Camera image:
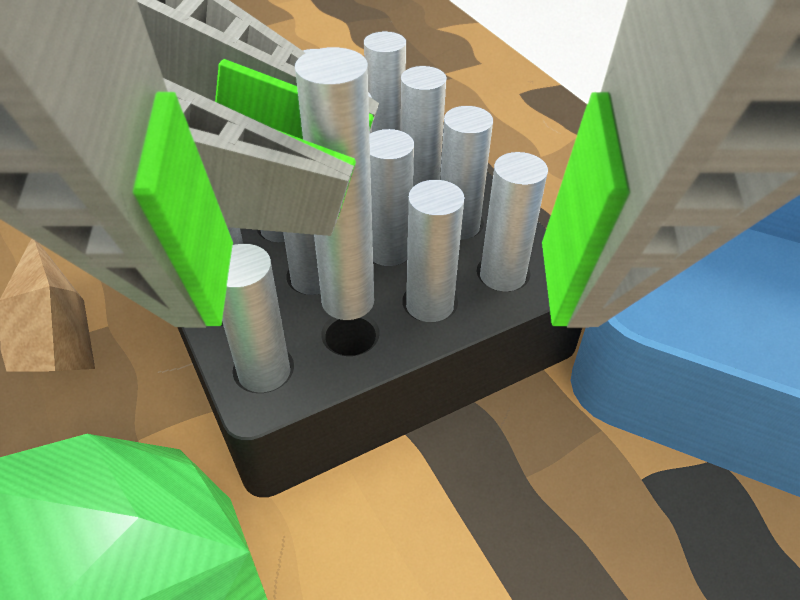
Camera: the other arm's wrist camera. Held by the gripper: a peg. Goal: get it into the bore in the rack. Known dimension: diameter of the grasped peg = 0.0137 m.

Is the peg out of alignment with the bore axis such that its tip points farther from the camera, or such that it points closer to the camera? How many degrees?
0°
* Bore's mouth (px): x=350, y=333
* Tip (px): x=348, y=300
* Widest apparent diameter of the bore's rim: 51 px
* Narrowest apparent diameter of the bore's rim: 39 px
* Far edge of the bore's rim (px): x=349, y=314
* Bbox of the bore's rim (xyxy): [325, 314, 375, 353]
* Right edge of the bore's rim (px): x=375, y=331
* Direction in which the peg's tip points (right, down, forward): [-0.01, 0.67, 0.74]
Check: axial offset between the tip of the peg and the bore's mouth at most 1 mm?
No
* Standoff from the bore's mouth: 13.5 mm
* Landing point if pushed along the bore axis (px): x=350, y=333
